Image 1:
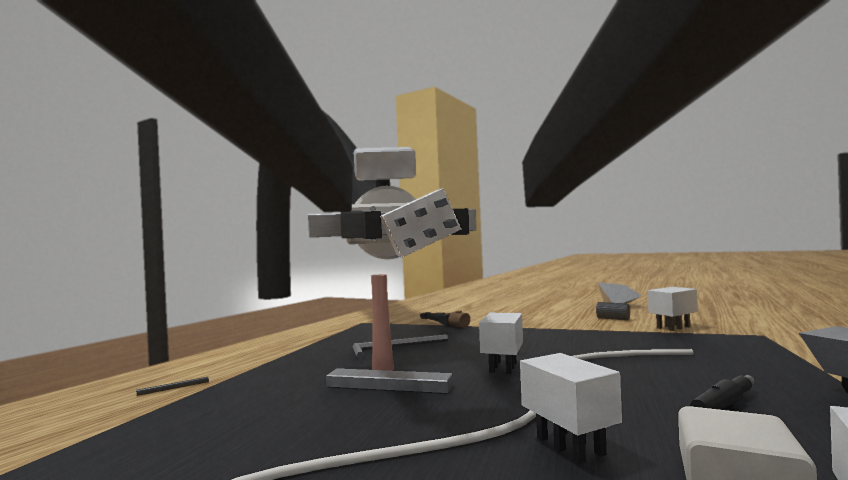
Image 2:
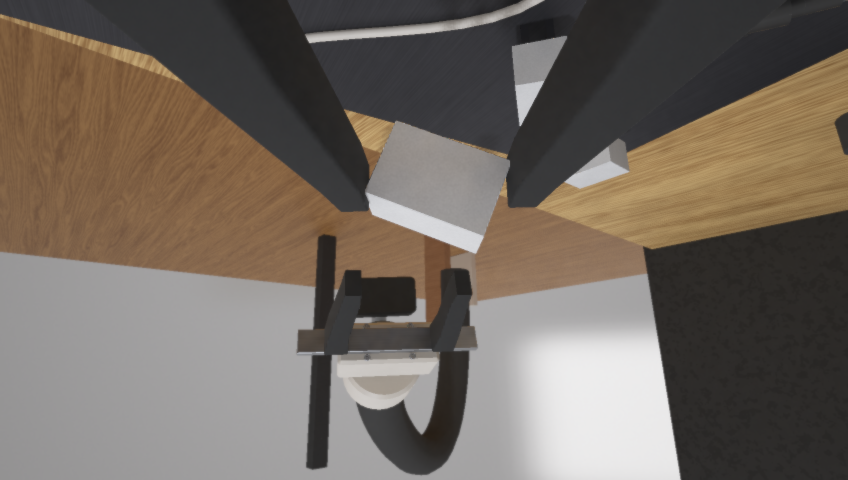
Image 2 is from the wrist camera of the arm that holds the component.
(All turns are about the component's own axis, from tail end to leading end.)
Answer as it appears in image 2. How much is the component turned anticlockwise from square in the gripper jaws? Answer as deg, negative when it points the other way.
-23
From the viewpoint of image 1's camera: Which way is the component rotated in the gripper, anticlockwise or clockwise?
anticlockwise
